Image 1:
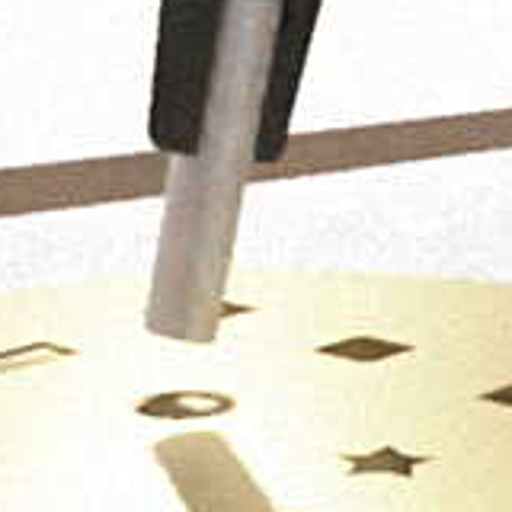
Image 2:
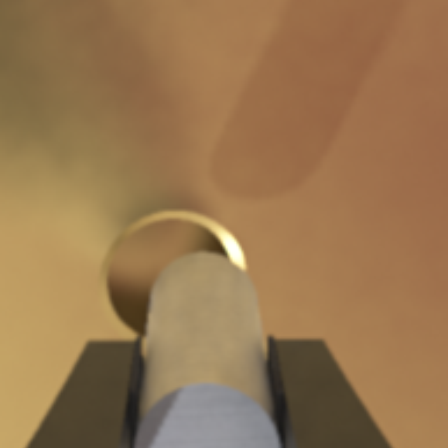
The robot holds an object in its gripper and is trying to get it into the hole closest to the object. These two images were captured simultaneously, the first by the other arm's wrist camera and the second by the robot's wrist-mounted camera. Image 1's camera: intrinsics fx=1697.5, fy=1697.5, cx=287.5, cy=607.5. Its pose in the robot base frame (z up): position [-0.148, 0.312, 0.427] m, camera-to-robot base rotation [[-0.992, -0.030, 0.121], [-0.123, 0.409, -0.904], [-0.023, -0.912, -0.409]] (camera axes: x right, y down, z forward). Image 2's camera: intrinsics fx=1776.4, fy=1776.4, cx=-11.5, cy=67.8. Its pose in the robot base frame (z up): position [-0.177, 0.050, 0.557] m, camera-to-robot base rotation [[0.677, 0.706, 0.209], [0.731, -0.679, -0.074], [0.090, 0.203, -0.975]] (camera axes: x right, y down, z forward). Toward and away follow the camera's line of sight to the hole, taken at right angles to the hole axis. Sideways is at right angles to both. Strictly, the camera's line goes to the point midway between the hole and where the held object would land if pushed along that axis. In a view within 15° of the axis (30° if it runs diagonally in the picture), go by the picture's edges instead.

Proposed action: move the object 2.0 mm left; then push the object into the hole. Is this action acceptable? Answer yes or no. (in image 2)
No. Swing the object's back end 7° right and 11° farther from the camera, pivoting on its tip. Then make that move, and push it straight in.
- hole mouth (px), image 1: (184, 404)
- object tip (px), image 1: (179, 334)
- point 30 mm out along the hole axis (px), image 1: (175, 232)
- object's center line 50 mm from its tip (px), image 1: (234, 30)
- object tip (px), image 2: (203, 304)
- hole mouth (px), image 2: (172, 282)
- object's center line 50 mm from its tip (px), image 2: (206, 426)
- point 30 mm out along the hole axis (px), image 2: (222, 367)
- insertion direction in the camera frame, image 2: [-0.09, -0.20, 0.98]
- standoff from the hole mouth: 13.1 mm
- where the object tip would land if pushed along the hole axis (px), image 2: (182, 271)
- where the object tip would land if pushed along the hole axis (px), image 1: (183, 408)
